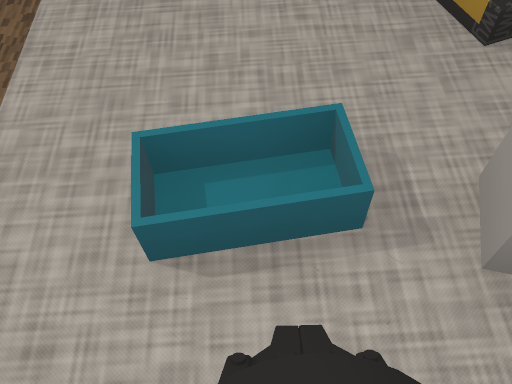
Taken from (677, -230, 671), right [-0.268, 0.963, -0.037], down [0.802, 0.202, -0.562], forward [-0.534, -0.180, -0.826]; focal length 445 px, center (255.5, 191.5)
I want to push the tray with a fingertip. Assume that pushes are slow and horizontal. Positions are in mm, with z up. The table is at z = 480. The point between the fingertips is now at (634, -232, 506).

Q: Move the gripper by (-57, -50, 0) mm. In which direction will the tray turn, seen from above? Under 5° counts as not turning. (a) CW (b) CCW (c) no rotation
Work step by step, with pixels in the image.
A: The push goes from (299, 351) to (217, 195).
In the image, it goes mostly up.
The center of mass is at (248, 184). Projected to the push's height, it's at (246, 168).
The push's line passes left of the center of mass.
Pushing up, left of the center of mass, turns it clockwise.
Answer: a
